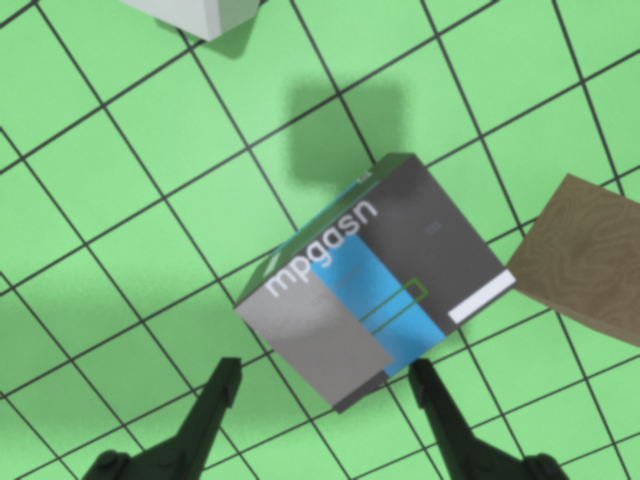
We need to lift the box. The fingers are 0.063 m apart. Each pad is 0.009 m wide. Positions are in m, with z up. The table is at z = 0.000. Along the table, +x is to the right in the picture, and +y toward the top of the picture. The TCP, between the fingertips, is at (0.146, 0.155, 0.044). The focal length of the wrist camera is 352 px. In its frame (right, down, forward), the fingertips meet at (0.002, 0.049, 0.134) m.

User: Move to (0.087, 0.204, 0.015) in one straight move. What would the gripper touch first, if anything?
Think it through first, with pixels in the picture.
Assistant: Path of the gripper's tip: (324, 368) to (187, 226)
Height above the table: 0.044 m to 0.015 m
After 0.001 m, a finger hits the box at (409, 362).
Answer: The box

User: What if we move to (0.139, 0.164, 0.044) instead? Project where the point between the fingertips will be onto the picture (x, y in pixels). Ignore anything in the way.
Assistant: (306, 347)

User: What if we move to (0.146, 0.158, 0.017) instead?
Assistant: (324, 328)
